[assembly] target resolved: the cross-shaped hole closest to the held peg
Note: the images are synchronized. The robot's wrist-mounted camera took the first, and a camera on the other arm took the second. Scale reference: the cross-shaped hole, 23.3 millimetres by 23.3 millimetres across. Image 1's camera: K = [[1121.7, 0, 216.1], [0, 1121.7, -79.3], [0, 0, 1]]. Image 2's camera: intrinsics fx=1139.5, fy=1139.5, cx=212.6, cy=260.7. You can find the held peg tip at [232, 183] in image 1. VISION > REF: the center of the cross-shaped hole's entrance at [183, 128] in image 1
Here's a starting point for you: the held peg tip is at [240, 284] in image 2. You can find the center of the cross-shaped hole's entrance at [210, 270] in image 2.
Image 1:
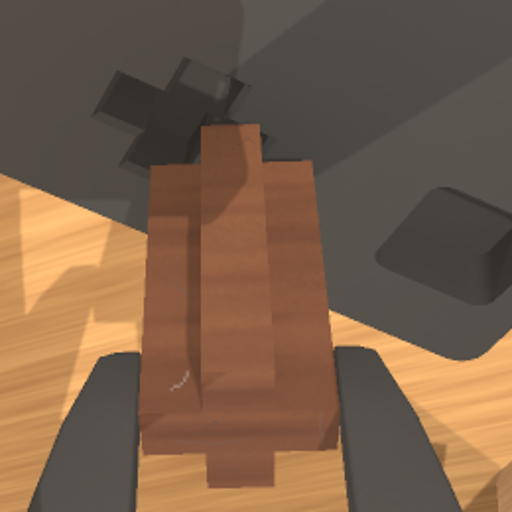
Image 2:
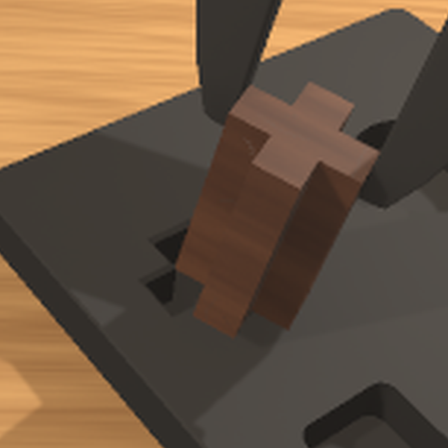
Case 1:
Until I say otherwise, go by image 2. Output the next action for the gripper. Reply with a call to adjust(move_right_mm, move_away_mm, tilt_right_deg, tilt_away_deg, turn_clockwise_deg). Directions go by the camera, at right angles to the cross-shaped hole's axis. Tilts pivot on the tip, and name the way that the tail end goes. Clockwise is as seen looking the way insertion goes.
adjust(-5.8, 7.0, -8, 2, 26)
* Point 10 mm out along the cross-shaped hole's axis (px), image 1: [171, 179]
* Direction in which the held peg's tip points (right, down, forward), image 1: [-0.01, -0.55, 0.84]
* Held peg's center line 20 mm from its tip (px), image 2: [271, 210]
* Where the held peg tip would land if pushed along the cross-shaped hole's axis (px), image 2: [236, 303]
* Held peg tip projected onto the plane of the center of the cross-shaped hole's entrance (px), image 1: [236, 156]
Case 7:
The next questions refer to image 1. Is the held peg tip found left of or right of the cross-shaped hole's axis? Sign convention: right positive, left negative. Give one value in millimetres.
8.4
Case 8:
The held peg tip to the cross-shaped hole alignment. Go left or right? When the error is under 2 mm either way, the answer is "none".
Left
